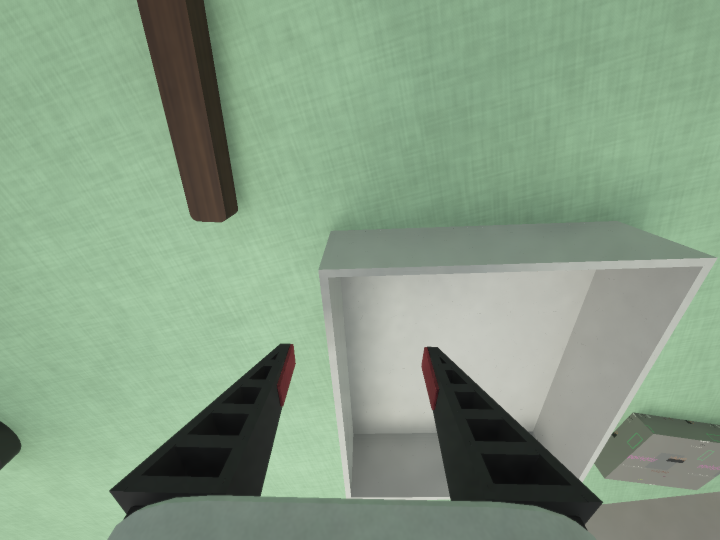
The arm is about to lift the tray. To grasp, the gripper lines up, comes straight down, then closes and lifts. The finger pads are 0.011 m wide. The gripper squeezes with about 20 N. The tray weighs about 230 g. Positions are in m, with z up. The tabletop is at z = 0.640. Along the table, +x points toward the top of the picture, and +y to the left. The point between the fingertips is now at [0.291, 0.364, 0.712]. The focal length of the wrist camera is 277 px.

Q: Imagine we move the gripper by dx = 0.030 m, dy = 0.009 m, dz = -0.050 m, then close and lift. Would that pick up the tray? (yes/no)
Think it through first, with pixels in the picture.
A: Open fingertips: [293, 246] and [394, 248]
Their height above the table: 0.022 m
Way in: a finger hits the tray at [402, 275].
Answer: no
